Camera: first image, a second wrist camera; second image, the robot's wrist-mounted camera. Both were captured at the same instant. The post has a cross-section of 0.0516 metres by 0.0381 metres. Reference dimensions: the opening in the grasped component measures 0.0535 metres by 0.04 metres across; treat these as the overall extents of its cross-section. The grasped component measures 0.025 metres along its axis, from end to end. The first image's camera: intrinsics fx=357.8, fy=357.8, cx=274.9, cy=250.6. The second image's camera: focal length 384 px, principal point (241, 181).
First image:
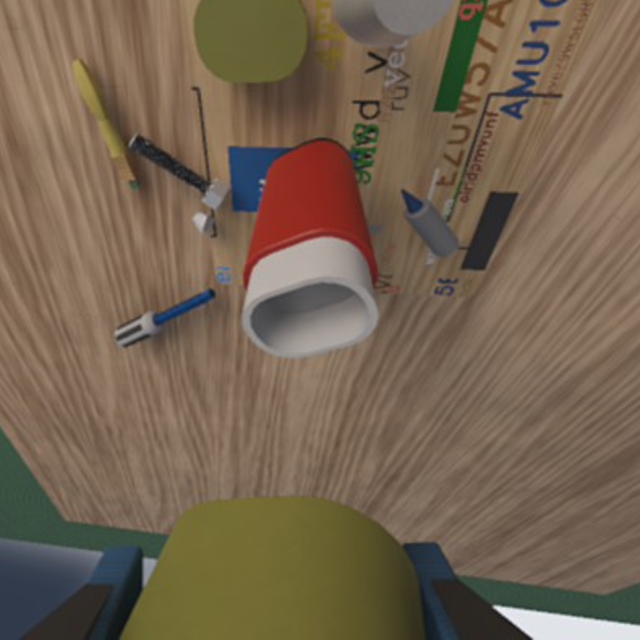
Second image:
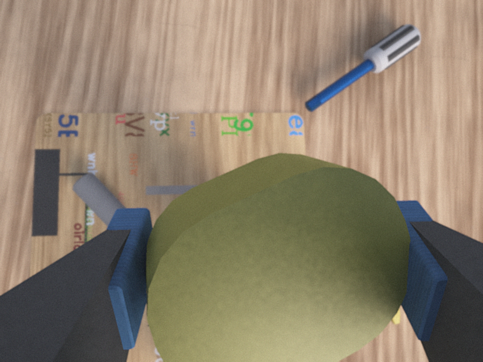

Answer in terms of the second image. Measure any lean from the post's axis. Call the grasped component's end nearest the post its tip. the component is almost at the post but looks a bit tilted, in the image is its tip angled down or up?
its tip is angled up.

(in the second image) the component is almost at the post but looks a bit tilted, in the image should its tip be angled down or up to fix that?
its tip should be angled down.

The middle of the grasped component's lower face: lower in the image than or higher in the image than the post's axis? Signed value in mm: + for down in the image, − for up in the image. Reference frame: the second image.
-2.5

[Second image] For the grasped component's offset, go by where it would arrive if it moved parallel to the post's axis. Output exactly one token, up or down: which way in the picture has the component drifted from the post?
up

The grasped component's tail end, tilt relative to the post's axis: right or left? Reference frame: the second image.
right

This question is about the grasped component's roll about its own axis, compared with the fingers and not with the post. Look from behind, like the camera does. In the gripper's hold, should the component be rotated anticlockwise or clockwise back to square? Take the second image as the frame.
It should be rotated clockwise by 20 degrees.

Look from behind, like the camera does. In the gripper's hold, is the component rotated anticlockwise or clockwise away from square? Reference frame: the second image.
It's rotated anticlockwise by 20 degrees.

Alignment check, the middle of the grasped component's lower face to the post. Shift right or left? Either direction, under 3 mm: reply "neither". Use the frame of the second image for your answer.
left

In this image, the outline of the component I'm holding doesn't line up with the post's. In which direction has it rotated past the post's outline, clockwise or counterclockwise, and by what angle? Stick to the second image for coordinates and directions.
Clockwise, 4°.
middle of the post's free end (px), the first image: (308, 321)
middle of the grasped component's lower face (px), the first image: (286, 569)
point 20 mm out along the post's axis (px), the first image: (307, 365)
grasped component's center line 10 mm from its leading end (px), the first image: (276, 626)
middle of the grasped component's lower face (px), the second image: (255, 245)
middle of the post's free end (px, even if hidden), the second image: (225, 245)
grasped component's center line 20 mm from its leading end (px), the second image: (282, 278)
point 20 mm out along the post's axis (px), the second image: (228, 247)
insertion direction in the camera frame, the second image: [-0.09, 0.13, 0.99]
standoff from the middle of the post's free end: 72.3 mm
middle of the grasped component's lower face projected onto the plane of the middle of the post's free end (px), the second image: (234, 239)
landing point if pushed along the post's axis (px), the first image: (297, 324)

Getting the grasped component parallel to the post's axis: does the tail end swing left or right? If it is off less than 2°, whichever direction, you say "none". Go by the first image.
right

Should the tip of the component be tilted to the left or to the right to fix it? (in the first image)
The tip should be tilted to the left.
